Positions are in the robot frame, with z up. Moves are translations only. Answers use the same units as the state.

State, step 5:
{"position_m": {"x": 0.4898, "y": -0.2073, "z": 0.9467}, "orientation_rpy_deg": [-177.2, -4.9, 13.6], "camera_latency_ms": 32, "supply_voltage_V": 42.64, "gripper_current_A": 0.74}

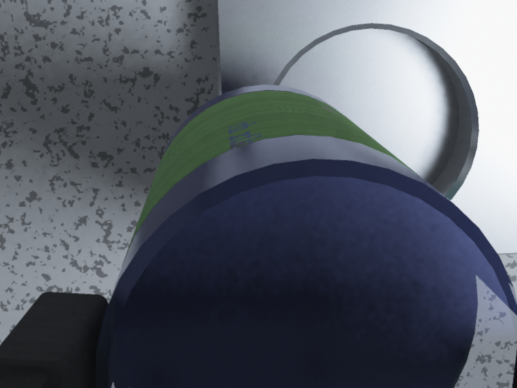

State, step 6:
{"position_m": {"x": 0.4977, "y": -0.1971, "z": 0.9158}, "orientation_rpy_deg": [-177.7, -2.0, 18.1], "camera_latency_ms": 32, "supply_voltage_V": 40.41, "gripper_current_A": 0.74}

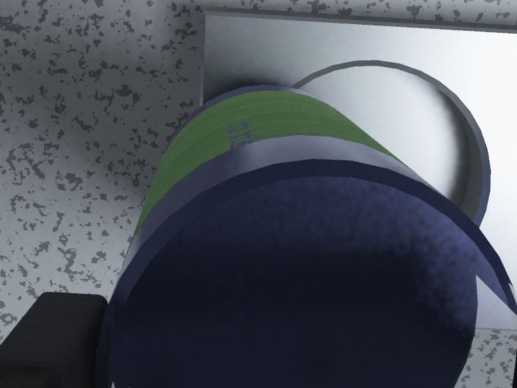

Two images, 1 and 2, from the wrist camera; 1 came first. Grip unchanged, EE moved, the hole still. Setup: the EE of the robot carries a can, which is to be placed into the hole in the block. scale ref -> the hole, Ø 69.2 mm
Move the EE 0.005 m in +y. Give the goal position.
{"x": 0.4977, "y": -0.1921, "z": 0.9158}
